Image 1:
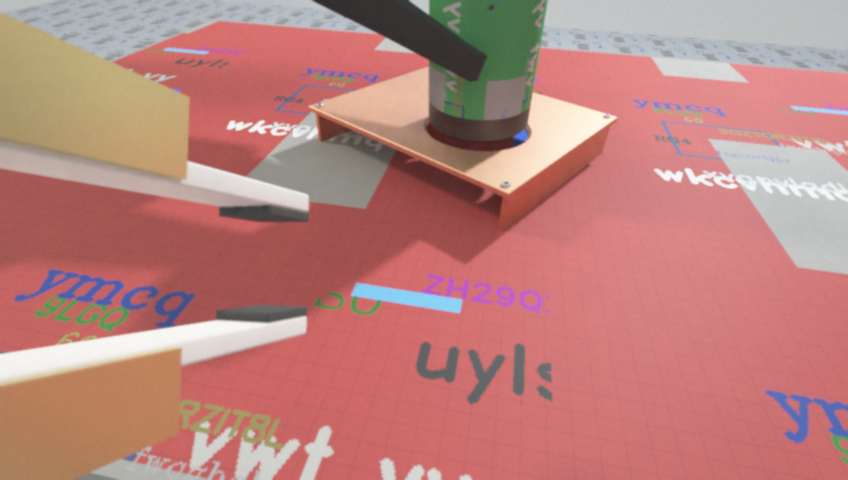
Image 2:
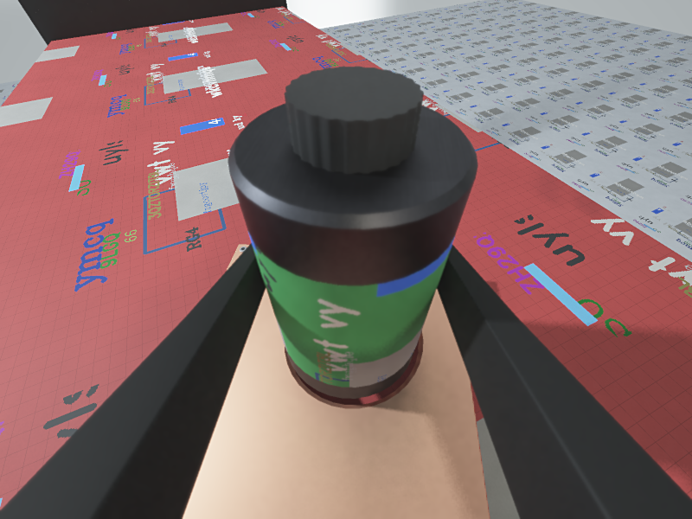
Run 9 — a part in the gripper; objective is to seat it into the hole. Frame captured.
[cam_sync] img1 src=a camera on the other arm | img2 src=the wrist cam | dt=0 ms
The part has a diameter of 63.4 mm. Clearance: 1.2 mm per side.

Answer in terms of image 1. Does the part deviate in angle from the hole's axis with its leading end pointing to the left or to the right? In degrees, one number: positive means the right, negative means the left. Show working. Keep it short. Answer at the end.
Leading end at x=477, y=120
50 mm back along its center line: x=484, y=38
If it were straight, that would be at x=486, y=37
The difference has a component of 2.2 px to the left
At about 1.75 px/mm, that's 2.2 / 1.75 = 1.3 mm
Its top leans asin(1.3 / 50) = 1° that way, so its leading end points to the right
Answer: 1

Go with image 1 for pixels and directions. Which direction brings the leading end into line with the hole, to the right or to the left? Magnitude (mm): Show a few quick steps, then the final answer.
Leading end at x=477, y=120, hole at x=477, y=126
Gap along the axis ≈ 3.7 mm
Pushed straight in, it lands at x=477, y=125
Its miss has a component of 0.2 px to the left
Scale that way ≈ 1.55 px/mm
Offset = 0.2 / 1.55 = 0.1 mm
Answer: Right, 0.1 mm

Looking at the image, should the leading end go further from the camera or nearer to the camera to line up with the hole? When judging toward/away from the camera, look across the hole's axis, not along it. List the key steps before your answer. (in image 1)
Image 1: leading end at x=477, y=120, hole at x=477, y=126
Image 2: leading end at x=350, y=333, hole at x=353, y=335
Let g be the gap along the axis, d the offset away from image 1's camera, and s the offset to the right in image 1
s ≈ -0.1 mm
In image 1 it looks 4.0 mm out along the axis: 0.92 g + 0.4 d = 4.0
In image 2 it looks -1.4 mm across the axis (right is positive): -0.92 d - 0.39 s = -1.4
Solving: g = 3.7 mm, d = 1.6 mm
Answer: Nearer

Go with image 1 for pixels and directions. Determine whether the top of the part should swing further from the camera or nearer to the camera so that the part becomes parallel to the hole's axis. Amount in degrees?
Further, 3 degrees
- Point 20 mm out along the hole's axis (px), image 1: x=480, y=96
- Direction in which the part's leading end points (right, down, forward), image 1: [0.00, 0.75, 0.66]
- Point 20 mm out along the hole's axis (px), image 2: x=351, y=314
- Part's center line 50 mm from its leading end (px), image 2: x=351, y=269
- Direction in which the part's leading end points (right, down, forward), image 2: [-0.01, 0.67, 0.74]
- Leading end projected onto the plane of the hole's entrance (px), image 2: x=350, y=336
